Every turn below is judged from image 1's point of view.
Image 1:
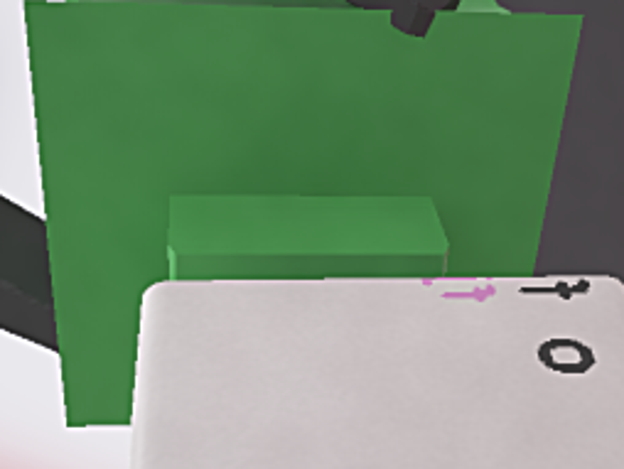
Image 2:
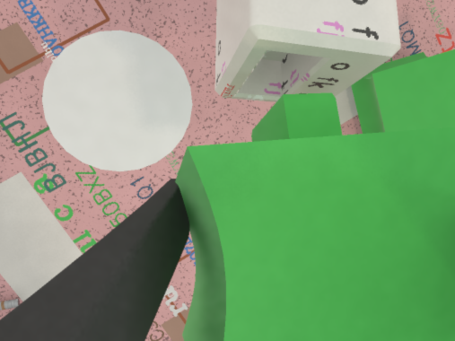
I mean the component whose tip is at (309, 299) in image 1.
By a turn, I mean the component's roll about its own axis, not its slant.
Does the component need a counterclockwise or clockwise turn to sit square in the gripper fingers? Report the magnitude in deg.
17° clockwise
